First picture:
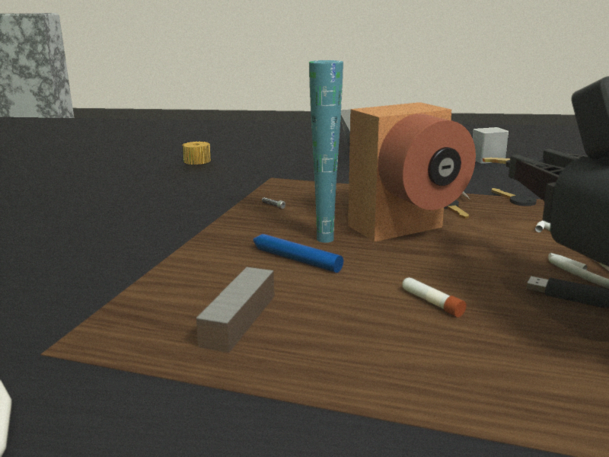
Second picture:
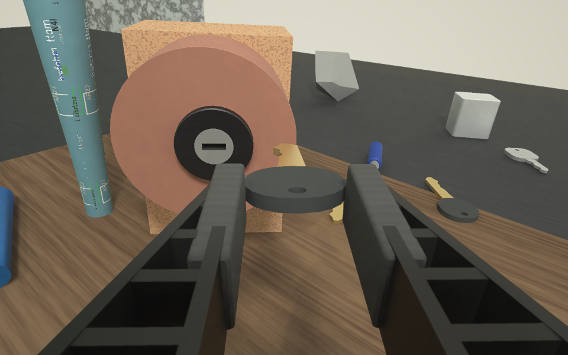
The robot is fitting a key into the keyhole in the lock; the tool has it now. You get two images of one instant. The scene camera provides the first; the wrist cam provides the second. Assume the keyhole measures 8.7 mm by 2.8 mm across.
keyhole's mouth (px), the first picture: (446, 167)
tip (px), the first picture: (483, 159)
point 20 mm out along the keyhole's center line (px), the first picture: (464, 173)
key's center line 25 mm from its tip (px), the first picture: (507, 161)
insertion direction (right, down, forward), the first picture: [-0.46, -0.31, 0.83]
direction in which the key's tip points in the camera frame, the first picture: [-0.40, -0.15, 0.90]
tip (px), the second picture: (284, 146)
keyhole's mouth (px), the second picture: (214, 146)
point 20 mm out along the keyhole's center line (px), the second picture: (209, 171)
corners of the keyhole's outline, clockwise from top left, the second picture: (201, 143), (225, 143), (226, 150), (202, 150)
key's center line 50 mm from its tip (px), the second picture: (297, 200)
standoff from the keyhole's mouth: 12.4 mm
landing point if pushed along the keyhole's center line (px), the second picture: (280, 133)
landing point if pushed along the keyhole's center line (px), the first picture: (472, 156)
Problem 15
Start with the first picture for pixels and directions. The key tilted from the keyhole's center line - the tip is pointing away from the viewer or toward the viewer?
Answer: away
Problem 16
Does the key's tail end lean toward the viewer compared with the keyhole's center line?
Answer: yes
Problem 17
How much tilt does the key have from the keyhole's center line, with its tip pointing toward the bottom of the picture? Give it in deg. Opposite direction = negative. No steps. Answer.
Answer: 9
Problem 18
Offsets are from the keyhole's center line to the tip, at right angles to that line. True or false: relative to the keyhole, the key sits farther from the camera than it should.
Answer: True
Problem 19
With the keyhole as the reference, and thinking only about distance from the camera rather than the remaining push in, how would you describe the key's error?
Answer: Further from the camera than the target
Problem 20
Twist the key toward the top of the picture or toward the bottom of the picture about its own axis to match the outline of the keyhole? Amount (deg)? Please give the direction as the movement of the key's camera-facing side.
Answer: up, 2°
